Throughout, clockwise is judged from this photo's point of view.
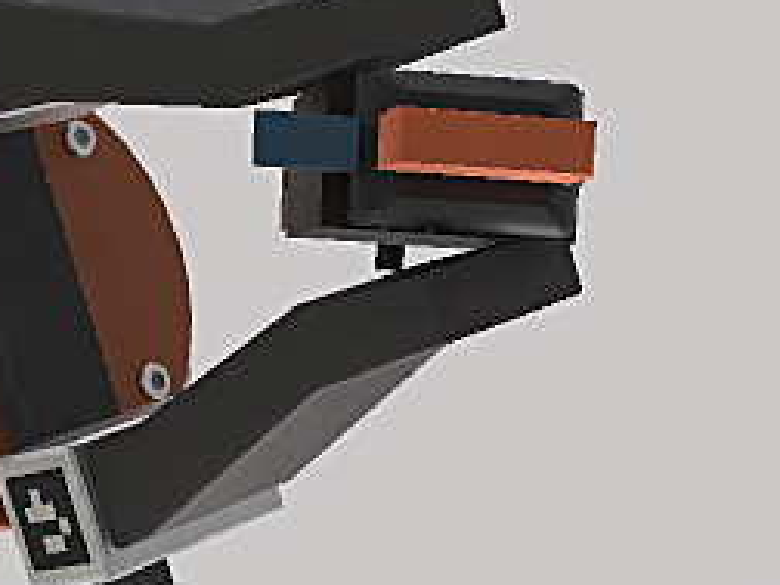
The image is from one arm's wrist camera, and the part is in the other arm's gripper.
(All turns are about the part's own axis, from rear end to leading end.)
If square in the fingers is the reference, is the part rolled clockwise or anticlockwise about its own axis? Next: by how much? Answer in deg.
Clockwise, 20°
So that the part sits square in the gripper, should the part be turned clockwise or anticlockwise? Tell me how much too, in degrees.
Anticlockwise, 20°
